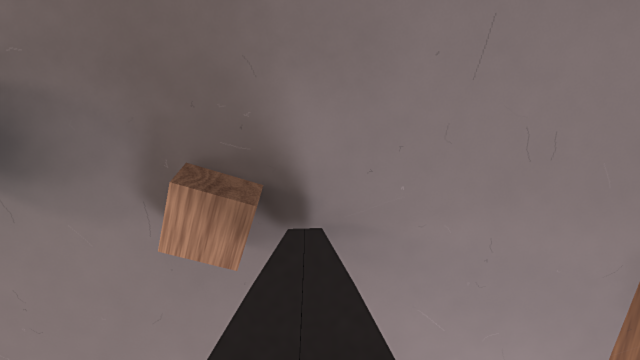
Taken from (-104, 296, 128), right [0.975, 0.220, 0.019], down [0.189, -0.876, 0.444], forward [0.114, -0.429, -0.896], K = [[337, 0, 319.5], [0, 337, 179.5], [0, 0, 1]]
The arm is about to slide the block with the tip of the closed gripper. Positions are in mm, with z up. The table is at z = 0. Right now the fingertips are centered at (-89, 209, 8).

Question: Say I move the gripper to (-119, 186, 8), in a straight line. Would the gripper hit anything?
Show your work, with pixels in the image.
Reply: Path of the gripper's tip: (305, 240) to (229, 269)
Height above the table: 8 mm to 8 mm
After 18 mm, a finger hits the block at (241, 256).
Answer: Yes

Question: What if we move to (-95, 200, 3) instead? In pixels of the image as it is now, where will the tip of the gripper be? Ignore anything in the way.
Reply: (289, 246)

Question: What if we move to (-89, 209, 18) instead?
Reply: (305, 254)

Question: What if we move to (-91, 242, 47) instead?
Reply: (319, 227)
